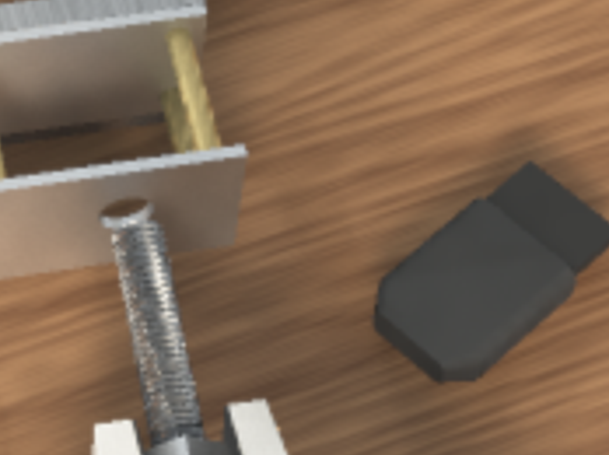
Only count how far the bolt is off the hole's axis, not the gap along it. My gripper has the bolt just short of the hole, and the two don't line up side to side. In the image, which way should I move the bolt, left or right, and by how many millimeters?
Left, 1.3 mm

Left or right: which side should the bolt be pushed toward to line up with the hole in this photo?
left

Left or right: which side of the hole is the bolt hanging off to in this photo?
right

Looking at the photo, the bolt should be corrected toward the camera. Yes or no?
No

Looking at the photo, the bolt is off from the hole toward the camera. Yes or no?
Yes

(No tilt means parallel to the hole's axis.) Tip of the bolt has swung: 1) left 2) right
2

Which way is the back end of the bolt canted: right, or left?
It's canted left.
